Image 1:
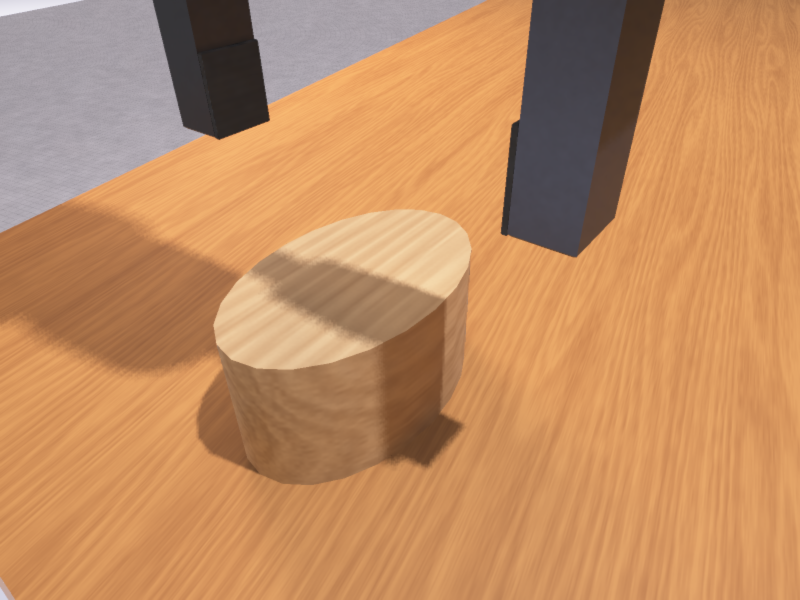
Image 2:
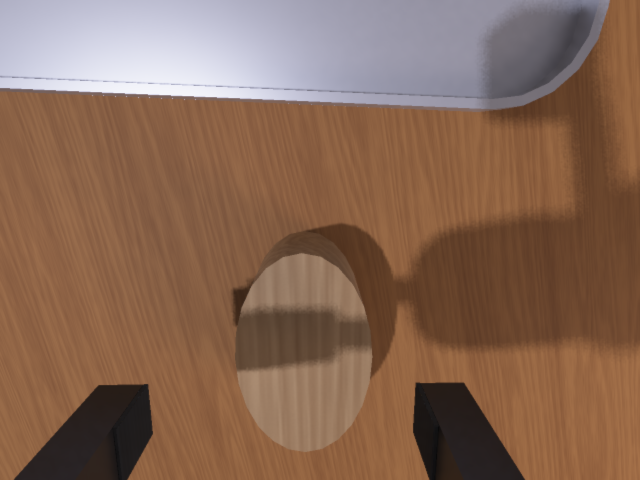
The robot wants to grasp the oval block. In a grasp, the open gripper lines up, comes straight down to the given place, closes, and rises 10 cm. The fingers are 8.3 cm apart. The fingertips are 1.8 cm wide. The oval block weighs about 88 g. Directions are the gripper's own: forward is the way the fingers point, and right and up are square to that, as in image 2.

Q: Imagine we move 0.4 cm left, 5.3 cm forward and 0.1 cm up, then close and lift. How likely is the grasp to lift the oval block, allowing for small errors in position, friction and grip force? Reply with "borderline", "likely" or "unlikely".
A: likely

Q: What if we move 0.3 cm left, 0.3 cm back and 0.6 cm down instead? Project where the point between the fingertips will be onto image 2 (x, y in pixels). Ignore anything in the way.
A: (273, 430)

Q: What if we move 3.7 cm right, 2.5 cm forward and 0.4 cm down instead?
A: (387, 376)

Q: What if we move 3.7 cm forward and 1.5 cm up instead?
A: (289, 316)
